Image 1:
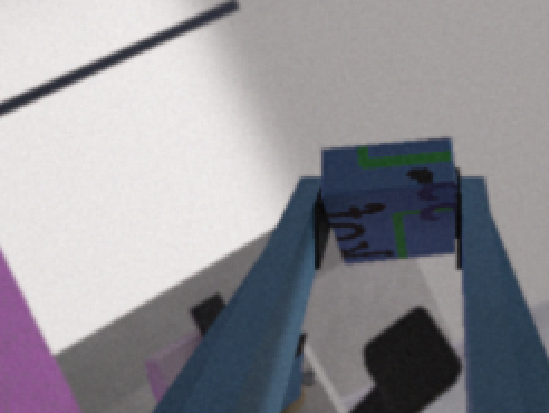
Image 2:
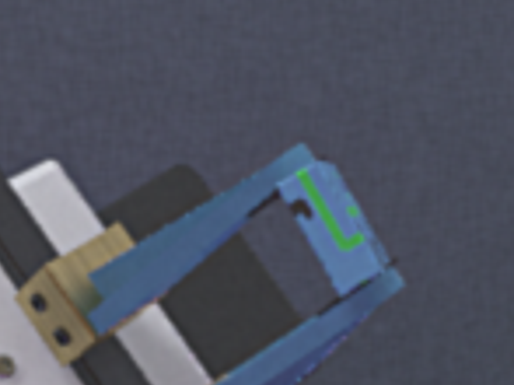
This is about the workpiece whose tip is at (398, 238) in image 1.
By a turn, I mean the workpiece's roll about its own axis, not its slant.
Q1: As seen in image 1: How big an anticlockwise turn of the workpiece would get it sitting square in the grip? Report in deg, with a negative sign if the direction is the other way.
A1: -6
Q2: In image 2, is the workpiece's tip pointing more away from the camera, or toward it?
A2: Toward
